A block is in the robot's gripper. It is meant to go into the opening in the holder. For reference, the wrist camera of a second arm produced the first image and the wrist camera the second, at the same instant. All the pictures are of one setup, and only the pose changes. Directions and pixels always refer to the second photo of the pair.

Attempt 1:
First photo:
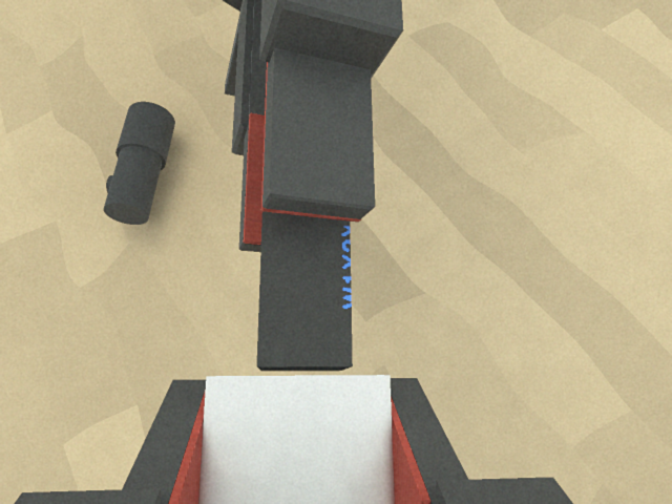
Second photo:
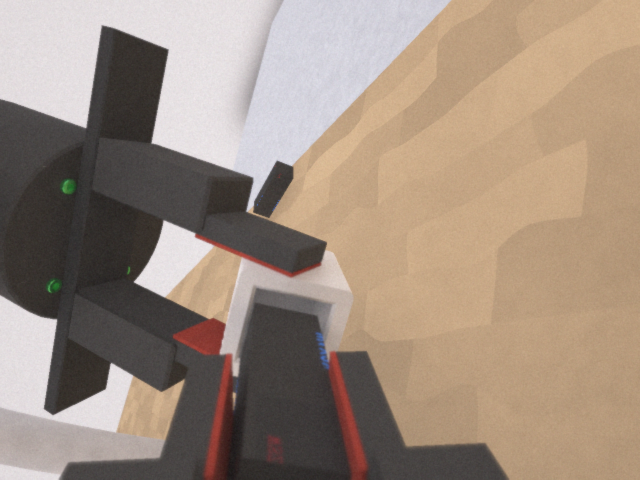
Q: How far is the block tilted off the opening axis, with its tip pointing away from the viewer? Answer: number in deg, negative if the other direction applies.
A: 0

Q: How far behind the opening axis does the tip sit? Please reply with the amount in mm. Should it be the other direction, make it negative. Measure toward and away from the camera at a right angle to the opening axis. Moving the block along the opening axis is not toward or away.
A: 0.5

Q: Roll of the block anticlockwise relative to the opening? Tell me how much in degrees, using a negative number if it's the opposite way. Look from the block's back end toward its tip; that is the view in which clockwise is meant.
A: 0

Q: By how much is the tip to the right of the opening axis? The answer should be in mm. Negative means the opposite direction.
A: -1.9

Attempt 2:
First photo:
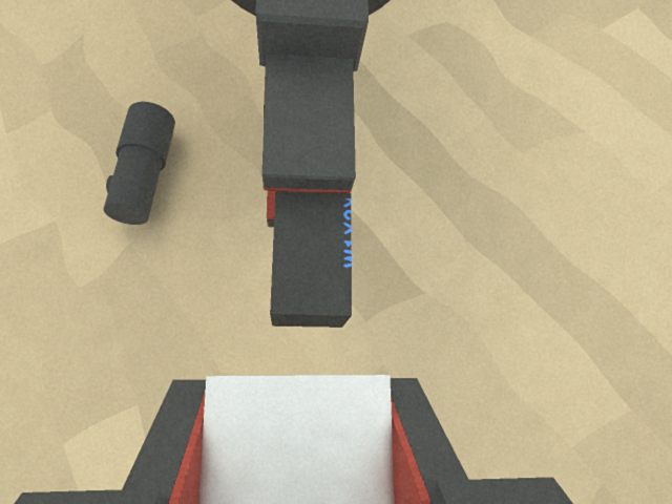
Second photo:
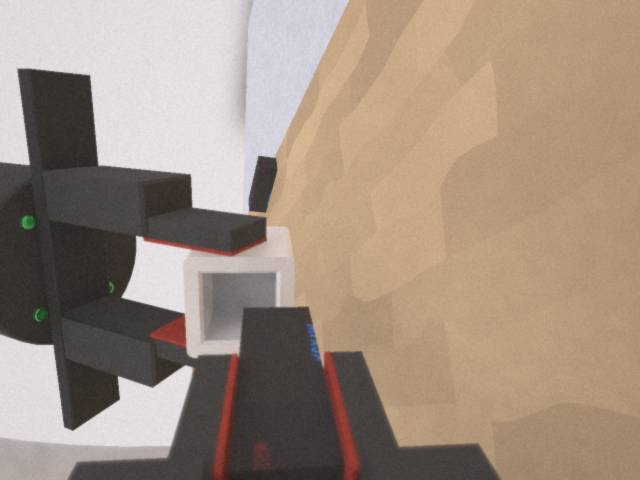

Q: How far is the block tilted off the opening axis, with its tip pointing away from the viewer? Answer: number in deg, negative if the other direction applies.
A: -1

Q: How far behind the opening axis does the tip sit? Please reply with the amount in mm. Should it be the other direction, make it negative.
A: 2.1

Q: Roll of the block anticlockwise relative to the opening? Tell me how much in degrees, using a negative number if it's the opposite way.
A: 0

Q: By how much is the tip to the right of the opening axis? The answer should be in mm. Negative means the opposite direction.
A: 10.5

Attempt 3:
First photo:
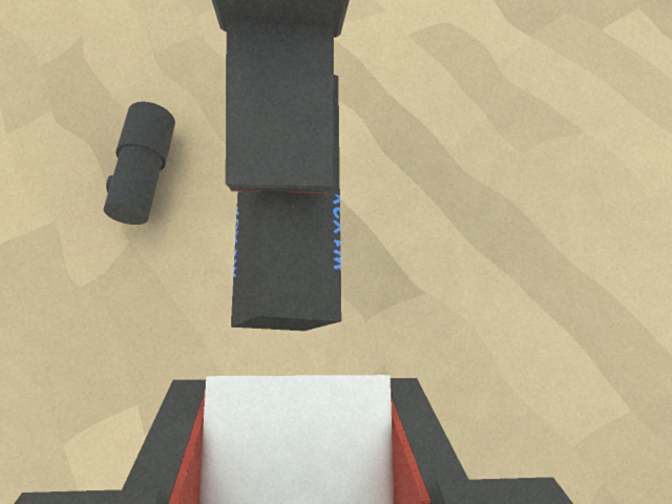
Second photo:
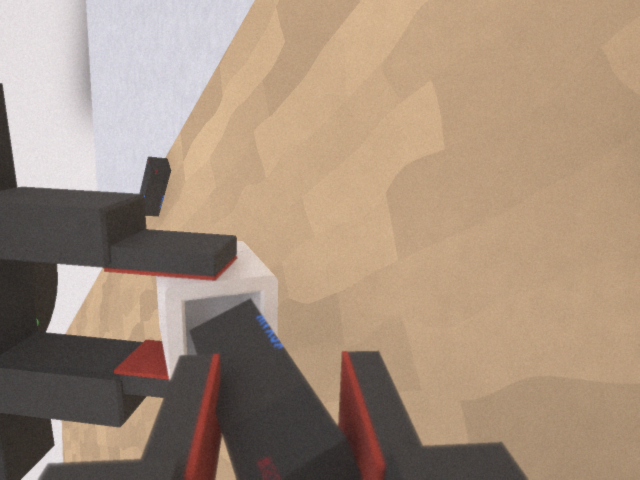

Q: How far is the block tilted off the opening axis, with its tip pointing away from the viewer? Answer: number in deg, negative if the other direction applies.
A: 0

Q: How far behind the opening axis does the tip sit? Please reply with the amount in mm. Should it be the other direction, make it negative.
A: -2.6

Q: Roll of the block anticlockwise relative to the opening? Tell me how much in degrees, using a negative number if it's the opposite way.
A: 23

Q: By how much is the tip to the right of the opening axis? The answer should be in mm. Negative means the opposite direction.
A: 1.2

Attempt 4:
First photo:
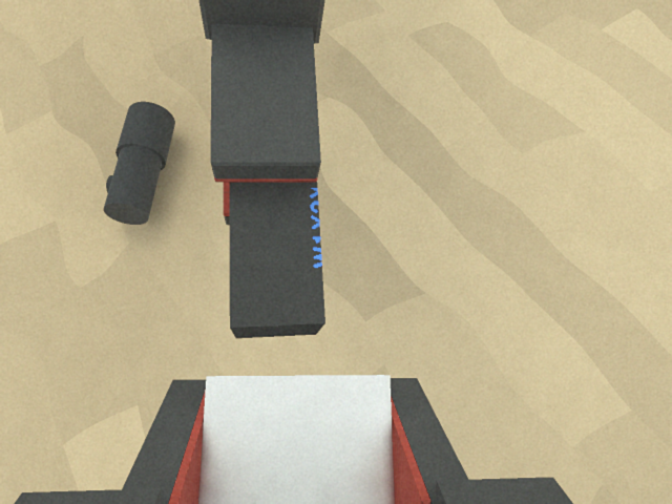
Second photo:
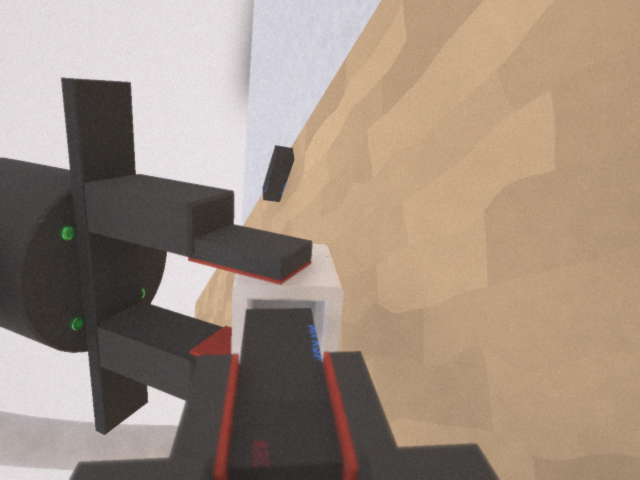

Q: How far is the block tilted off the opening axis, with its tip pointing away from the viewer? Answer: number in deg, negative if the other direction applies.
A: 3

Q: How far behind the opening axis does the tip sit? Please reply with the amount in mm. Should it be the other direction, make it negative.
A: -4.4

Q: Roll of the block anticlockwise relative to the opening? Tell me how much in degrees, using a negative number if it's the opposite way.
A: 2

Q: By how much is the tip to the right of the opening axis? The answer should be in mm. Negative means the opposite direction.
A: -2.3

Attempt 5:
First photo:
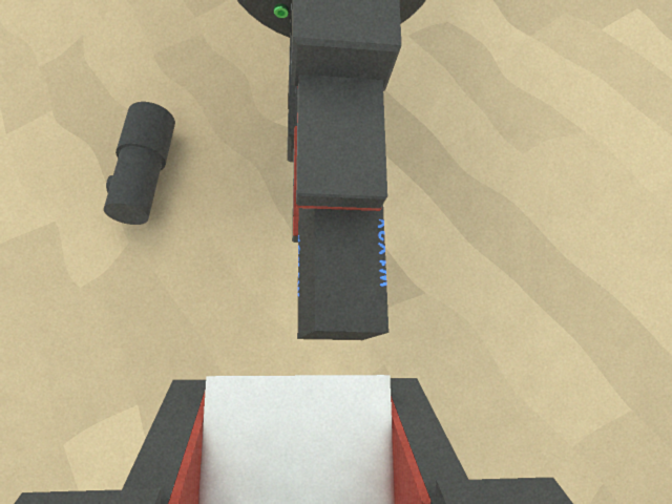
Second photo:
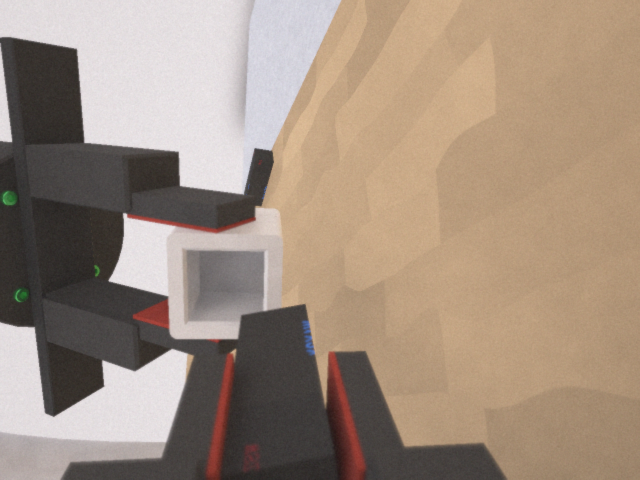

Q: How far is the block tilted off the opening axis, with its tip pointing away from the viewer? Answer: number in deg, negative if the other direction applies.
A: 0

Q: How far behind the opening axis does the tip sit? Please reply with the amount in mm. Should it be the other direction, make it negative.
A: 9.4

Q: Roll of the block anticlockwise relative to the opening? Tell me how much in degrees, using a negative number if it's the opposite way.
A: 11

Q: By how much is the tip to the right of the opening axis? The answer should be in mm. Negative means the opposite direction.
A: 15.7
